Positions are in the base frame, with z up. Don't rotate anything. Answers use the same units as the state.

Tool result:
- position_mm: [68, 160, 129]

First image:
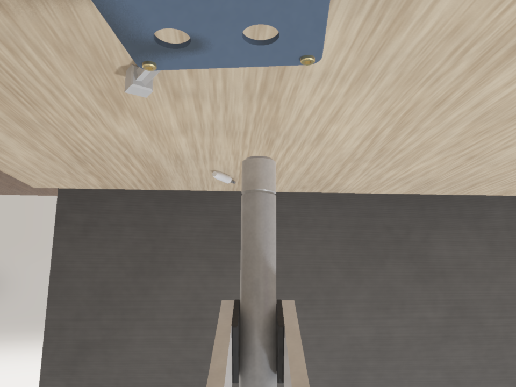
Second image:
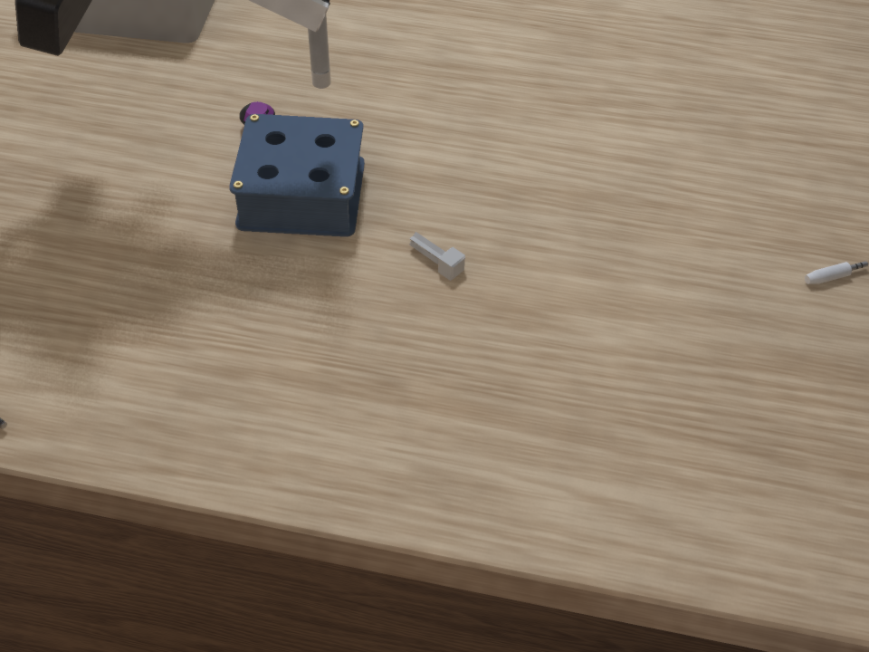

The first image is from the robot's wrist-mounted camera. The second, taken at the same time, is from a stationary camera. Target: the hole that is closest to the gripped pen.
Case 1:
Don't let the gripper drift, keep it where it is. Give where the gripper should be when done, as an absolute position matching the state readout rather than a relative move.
[68, 160, 129]

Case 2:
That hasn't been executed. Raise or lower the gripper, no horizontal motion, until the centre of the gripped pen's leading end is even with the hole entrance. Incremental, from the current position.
[0, 0, -44]
